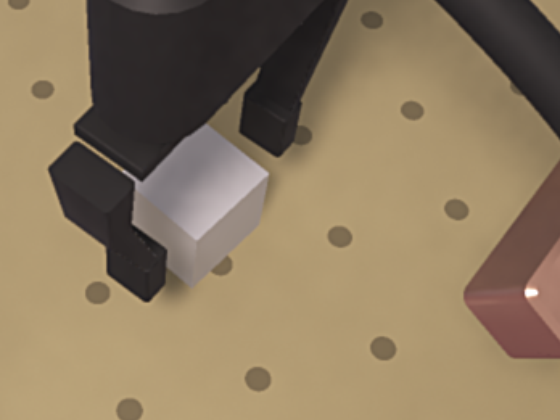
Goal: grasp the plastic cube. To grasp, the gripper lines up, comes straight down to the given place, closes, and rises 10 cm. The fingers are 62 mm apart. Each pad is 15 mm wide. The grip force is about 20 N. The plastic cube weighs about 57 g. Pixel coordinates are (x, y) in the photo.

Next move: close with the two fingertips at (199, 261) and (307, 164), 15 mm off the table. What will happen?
A finger hits the plastic cube on the way in.
